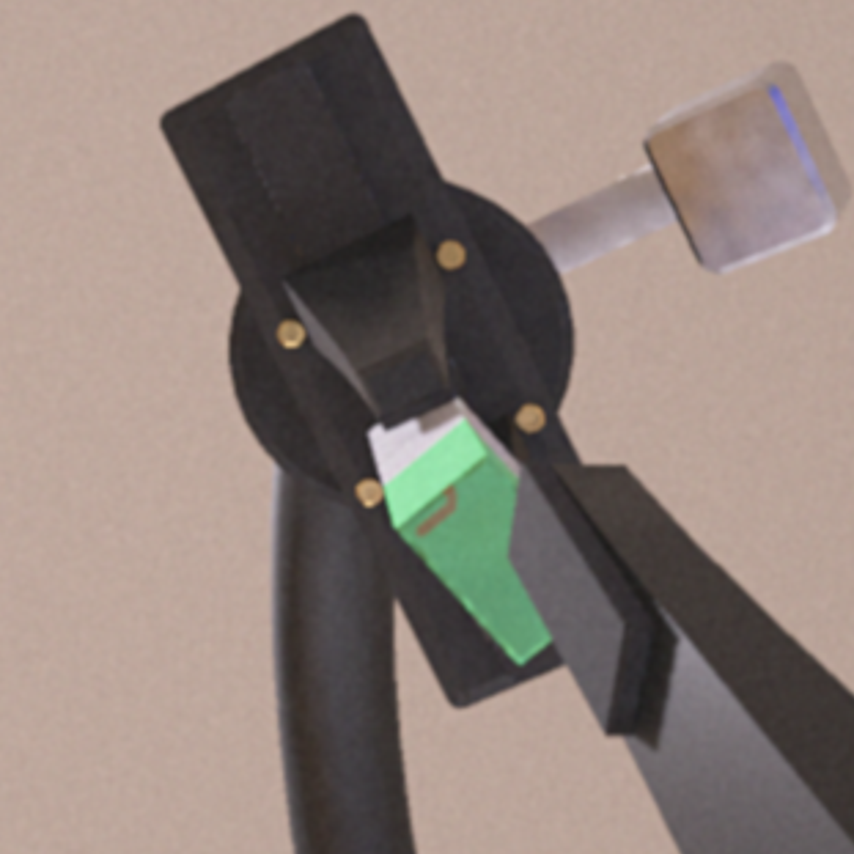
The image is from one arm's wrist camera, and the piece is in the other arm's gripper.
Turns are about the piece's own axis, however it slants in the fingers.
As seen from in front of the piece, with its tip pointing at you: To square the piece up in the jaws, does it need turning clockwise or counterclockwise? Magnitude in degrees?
15.3° clockwise
